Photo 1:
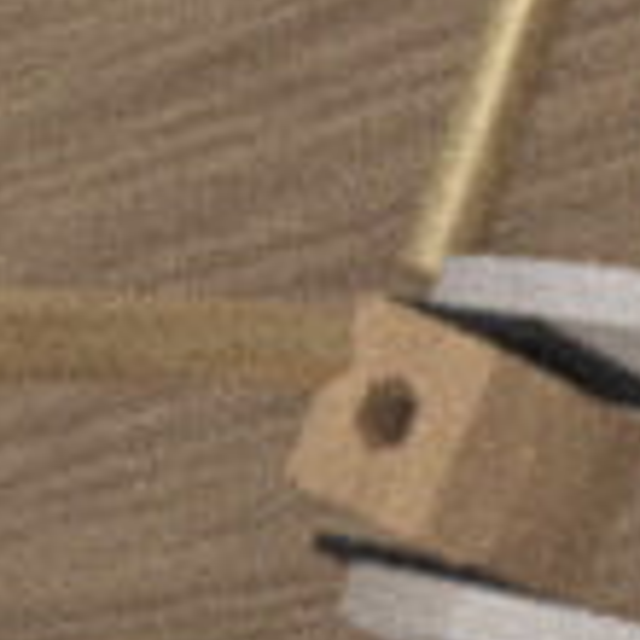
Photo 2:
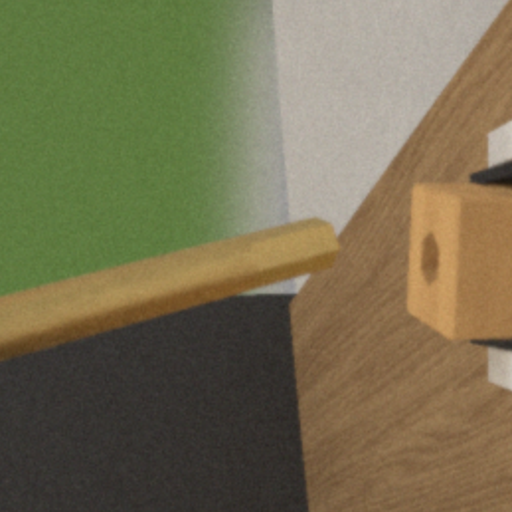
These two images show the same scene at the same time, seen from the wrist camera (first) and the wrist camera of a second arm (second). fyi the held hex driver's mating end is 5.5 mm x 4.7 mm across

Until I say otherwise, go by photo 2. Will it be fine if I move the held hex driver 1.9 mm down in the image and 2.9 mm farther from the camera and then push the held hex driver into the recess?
No. Tilt the held hex driver's back end 12.1 deg up in the image and 18.3 deg farther from the camera, pivoting on its tip. Turn it 21.2 deg clockwise, as seen from its back end. Then make that move, and push it straight in.
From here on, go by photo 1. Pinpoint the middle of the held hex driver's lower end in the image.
[326, 346]
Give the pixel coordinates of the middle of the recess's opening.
[386, 413]
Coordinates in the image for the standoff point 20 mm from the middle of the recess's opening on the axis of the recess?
[221, 334]
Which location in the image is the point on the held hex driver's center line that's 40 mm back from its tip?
[73, 338]
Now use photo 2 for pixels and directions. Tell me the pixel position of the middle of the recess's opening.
[429, 258]
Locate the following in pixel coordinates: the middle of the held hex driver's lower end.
[326, 241]
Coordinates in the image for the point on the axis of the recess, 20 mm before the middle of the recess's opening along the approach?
[246, 261]
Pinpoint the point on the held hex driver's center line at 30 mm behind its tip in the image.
[53, 314]
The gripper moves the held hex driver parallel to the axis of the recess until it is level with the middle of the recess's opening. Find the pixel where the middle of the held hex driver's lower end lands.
[439, 240]
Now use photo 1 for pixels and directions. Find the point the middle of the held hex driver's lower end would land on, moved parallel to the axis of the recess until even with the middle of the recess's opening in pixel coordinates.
[423, 394]
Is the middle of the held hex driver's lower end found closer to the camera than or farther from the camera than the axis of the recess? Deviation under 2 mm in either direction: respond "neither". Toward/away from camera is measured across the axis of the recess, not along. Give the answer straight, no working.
Closer
